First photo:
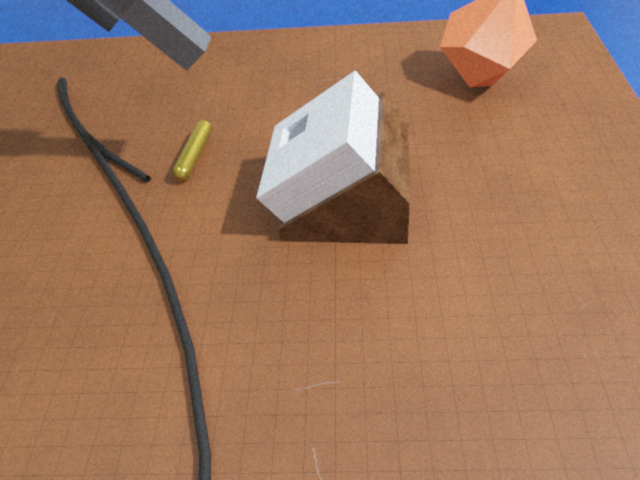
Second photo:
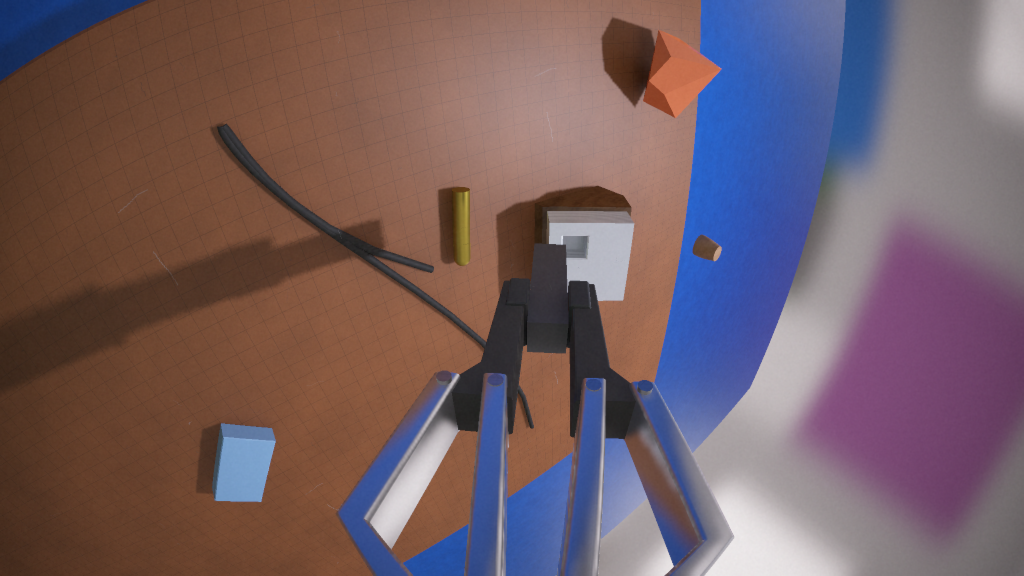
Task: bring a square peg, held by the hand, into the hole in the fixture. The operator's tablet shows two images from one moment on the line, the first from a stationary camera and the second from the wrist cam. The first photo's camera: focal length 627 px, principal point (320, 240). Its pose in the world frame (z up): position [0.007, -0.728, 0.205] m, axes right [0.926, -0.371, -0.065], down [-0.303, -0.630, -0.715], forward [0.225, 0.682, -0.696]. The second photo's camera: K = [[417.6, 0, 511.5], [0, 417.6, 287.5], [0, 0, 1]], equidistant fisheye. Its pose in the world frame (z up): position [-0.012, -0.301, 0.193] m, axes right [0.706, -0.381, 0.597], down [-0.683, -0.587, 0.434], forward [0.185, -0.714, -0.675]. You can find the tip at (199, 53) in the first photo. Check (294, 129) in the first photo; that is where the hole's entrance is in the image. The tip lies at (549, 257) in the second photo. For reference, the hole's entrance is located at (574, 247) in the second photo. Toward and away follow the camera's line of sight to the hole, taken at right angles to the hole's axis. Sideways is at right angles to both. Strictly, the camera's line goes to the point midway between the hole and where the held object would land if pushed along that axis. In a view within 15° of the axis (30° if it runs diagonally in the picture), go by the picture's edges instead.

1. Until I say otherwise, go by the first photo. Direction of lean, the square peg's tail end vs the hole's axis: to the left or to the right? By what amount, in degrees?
left, 5.7 deg

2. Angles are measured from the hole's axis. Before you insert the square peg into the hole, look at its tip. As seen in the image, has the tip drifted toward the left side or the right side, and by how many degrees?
The right side, 5.7 degrees

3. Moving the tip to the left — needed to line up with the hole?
no

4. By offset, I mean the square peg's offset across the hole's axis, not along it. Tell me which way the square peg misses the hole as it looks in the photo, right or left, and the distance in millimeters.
Left, 7 millimeters

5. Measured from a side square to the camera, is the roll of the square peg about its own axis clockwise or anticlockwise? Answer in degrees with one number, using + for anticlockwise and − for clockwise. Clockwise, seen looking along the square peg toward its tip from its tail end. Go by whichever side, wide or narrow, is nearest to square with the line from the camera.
-31.6

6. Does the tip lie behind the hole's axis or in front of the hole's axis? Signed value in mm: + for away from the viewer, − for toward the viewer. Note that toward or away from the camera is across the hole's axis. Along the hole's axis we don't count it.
29
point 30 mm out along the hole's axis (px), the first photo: (250, 85)
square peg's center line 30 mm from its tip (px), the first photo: (146, 10)
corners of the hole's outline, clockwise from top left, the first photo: (284, 127), (307, 112), (304, 130), (280, 146)
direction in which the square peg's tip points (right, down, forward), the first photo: [0.71, 0.52, 0.47]
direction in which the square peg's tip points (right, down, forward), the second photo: [0.09, -0.58, 0.81]
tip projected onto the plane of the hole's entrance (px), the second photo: (542, 215)
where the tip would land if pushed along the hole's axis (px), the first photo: (270, 124)

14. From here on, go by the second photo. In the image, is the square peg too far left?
Yes

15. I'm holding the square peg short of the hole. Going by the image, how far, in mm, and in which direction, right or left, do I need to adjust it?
14 mm, right
